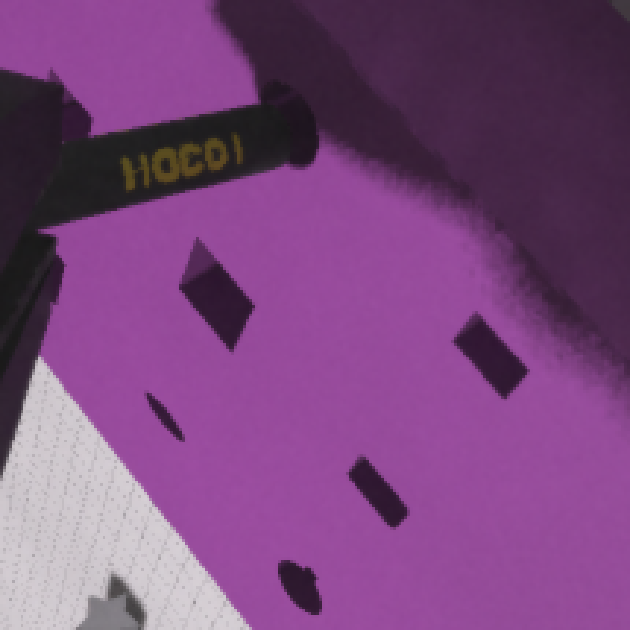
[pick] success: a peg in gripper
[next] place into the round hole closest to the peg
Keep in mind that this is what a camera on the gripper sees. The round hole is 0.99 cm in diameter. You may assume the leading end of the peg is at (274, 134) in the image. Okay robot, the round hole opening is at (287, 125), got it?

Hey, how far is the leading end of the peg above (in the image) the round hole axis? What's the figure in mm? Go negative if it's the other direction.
-0.4

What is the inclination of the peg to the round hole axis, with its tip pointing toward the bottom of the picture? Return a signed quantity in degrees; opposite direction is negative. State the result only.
7

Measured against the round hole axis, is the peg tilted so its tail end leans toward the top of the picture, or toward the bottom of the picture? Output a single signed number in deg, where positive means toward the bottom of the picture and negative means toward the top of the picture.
-7

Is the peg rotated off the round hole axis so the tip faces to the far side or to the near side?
Far side

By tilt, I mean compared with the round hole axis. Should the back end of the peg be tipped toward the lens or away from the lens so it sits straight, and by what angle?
Away from the lens, 4°

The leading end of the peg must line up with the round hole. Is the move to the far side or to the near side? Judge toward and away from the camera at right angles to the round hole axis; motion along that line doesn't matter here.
Near side
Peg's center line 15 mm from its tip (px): (160, 160)
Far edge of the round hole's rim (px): (263, 135)
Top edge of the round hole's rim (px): (269, 84)
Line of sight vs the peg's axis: 51 deg
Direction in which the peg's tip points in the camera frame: [0.60, -0.26, 0.76]
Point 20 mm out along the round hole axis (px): (133, 186)
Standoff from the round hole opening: 1.2 mm
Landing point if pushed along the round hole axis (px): (282, 131)
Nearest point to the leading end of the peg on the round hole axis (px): (279, 129)
